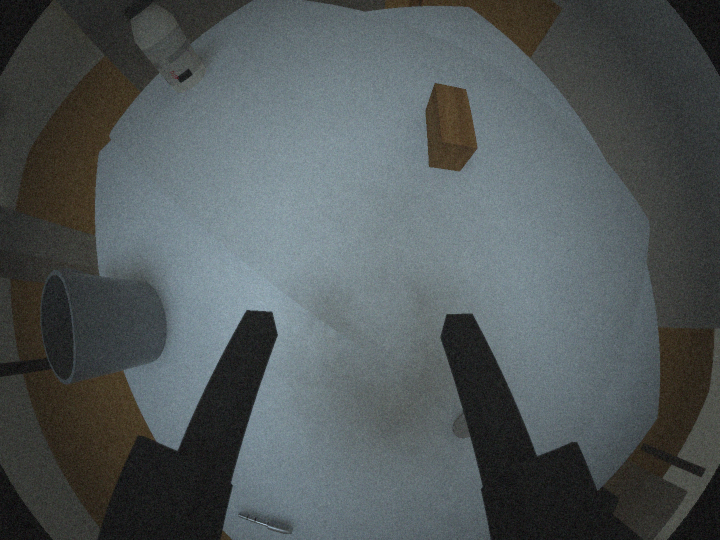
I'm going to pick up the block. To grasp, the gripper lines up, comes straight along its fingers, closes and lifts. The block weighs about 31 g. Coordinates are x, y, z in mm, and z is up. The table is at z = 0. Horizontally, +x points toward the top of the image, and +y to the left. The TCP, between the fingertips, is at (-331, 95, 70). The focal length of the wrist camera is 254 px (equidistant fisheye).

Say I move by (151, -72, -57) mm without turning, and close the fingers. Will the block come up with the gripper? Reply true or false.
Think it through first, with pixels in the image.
Open fingertips: (409, 110) and (484, 121)
Their height above the table: 13 mm
Way in: clear.
The fingers overlap it by 31 mm from their tips.
Width at the pads: 25 mm
Once gripped, the pads press on it head-on.
Weight: about 31 g
Center of mass: (448, 126)
The pads can hold that.
Answer: true

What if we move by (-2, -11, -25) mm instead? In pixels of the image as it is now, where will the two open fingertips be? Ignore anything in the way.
(314, 321) and (446, 321)

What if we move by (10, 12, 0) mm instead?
(249, 294) and (412, 298)

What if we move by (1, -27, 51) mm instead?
(326, 345) and (593, 327)

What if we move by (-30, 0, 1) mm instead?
(278, 393) and (439, 395)
